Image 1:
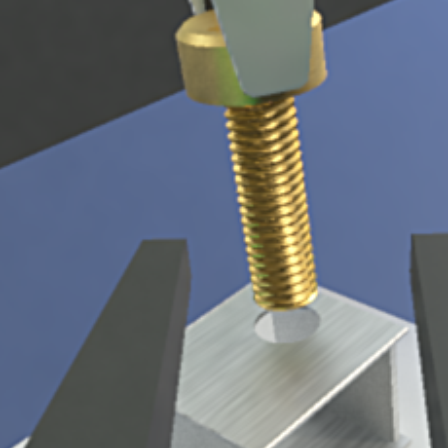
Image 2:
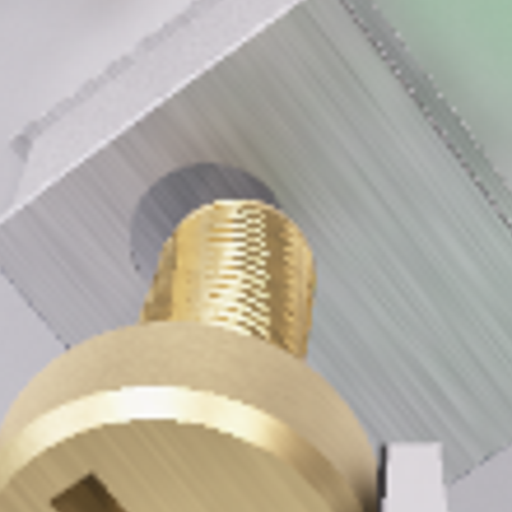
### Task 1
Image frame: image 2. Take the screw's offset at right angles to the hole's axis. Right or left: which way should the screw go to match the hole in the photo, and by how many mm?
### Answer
Left, 3.8 mm

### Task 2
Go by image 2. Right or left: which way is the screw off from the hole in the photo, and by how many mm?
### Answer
Right, 3.8 mm

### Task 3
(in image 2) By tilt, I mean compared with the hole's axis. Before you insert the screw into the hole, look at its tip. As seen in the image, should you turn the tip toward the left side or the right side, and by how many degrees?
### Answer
The left side, 5 degrees

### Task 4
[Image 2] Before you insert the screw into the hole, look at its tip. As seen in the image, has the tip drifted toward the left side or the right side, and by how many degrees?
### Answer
The right side, 5 degrees

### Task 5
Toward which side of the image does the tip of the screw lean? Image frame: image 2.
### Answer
Right
